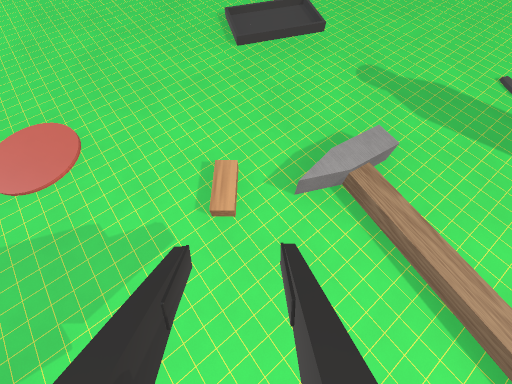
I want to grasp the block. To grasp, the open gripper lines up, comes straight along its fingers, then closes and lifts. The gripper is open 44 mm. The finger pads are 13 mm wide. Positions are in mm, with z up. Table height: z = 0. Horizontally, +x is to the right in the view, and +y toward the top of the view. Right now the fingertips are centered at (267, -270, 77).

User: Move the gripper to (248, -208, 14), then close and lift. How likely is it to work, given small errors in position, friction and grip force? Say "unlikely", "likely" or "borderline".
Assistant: likely
